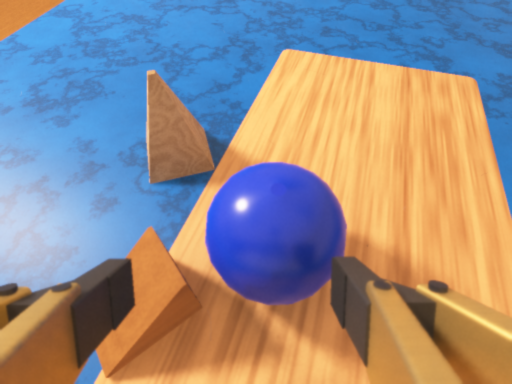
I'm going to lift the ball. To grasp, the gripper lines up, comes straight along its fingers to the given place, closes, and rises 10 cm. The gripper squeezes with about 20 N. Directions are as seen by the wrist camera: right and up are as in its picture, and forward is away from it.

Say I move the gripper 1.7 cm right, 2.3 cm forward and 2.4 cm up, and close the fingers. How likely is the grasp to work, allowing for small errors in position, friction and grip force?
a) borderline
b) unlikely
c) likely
a

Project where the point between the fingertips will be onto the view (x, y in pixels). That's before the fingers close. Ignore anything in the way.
[272, 214]
